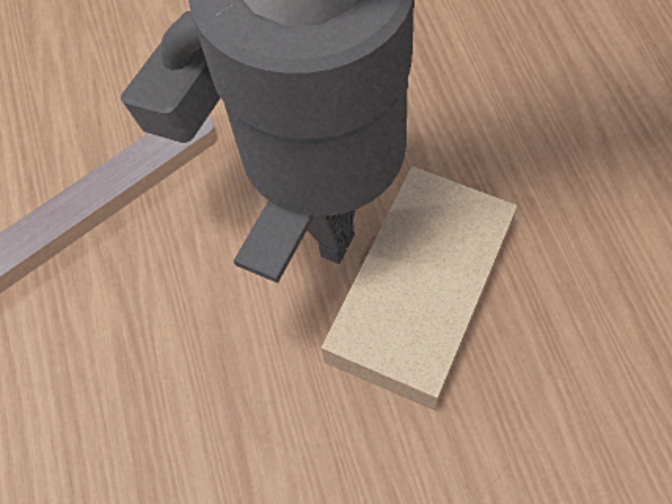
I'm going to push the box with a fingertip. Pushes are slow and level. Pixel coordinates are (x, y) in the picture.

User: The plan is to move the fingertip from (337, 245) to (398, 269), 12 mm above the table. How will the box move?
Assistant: It slides along with almost no turn.
